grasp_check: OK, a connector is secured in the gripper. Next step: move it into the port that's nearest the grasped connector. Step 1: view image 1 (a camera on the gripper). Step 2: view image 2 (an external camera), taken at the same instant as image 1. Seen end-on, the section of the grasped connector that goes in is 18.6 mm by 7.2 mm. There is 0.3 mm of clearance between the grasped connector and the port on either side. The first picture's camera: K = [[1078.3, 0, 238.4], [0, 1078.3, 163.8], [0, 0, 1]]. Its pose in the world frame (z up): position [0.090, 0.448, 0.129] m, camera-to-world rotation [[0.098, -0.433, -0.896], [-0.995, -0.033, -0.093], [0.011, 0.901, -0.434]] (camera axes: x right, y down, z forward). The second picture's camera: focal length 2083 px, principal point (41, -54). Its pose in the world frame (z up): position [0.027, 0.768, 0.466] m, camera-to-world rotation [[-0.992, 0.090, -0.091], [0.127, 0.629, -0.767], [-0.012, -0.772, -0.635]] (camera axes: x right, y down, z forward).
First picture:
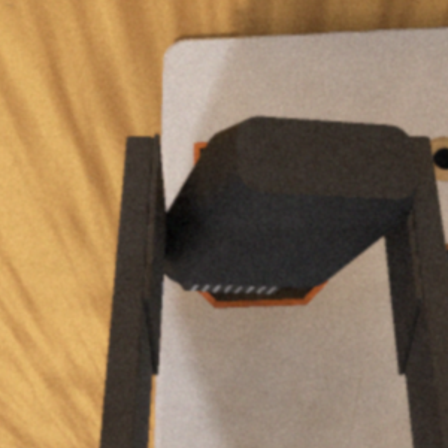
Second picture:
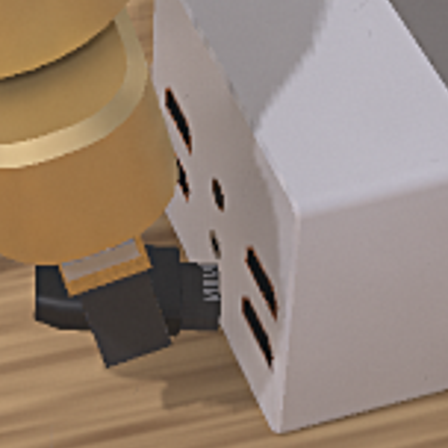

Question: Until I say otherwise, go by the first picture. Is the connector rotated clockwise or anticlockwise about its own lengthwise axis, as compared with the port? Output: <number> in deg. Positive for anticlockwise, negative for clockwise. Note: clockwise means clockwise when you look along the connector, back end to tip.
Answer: 2
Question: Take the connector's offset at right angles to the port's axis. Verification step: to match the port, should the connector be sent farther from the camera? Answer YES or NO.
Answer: YES
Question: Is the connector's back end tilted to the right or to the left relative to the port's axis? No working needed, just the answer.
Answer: right
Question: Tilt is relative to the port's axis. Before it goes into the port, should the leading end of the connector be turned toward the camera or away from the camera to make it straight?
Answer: toward
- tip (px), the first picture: (228, 268)
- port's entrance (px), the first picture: (260, 276)
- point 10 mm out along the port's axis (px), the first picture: (256, 253)
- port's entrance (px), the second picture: (261, 279)
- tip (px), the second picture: (218, 293)
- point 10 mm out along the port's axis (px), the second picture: (224, 288)
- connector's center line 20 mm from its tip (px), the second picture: (136, 288)
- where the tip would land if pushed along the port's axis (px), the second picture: (268, 281)
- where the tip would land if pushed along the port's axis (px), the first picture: (235, 297)
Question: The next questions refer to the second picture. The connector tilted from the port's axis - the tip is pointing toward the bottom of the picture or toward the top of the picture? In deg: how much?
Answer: 17° down
